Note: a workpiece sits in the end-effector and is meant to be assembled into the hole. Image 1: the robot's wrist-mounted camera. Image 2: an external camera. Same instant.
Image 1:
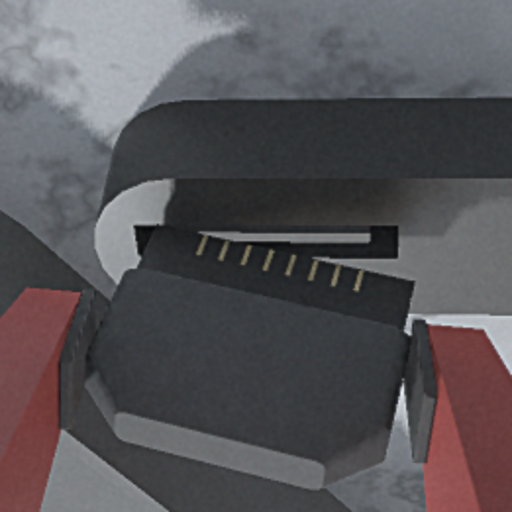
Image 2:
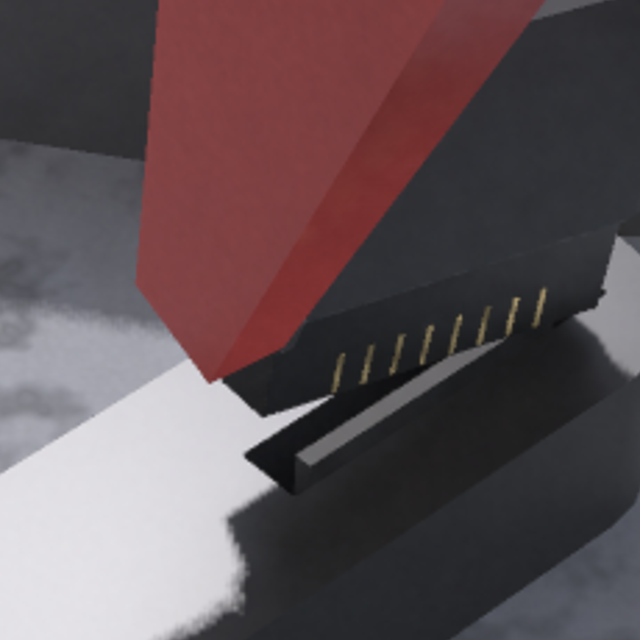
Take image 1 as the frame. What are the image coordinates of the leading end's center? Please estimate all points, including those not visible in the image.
(282,264)
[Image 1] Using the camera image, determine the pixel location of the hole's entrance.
(265,241)
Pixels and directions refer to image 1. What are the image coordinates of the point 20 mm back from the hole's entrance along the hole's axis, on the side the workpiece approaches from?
(255,359)
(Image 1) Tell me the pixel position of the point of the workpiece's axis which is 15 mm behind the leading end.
(251,352)
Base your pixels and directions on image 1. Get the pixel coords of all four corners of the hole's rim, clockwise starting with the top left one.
(133,224), (399,225), (398,259), (138,256)
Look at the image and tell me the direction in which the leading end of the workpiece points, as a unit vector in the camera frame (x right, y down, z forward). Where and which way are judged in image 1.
[0.29, -0.68, 0.67]
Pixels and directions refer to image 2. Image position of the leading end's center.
(412,345)
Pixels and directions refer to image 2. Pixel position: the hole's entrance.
(428,372)
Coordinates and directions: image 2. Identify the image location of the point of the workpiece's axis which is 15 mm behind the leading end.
(452,179)
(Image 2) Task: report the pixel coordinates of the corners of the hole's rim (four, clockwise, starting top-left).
(240,455), (553,255), (608,292), (294,497)
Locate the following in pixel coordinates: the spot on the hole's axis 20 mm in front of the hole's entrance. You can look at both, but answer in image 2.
(446,172)
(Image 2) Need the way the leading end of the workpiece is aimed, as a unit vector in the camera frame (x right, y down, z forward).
[-0.09, 0.84, 0.53]
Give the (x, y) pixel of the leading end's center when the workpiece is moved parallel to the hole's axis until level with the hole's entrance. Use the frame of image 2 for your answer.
(409,388)
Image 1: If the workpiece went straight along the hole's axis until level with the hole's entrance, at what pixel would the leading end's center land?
(284,240)
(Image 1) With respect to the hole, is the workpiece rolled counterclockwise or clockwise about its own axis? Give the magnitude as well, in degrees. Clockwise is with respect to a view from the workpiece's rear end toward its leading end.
6° clockwise
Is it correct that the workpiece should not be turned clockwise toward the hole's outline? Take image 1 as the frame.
Yes
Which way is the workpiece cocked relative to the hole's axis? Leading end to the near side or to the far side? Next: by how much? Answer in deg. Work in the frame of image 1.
1° to the near side
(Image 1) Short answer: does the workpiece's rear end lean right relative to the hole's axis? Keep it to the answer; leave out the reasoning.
No
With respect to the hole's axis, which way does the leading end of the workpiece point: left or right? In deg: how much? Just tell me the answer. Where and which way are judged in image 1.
11° right
